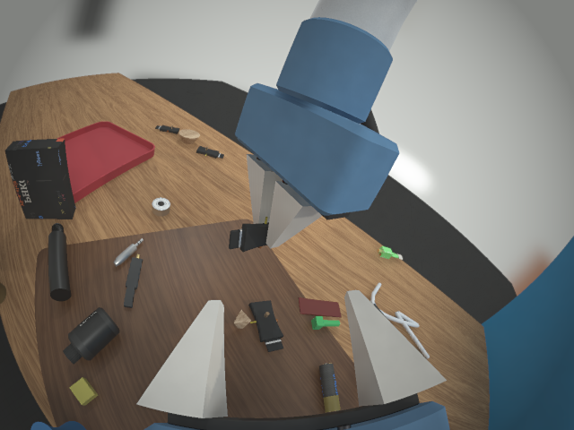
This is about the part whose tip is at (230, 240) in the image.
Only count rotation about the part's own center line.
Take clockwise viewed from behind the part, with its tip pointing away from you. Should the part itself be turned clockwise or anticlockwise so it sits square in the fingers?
anticlockwise
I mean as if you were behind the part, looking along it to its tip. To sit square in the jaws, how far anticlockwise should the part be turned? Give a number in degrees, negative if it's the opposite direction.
15
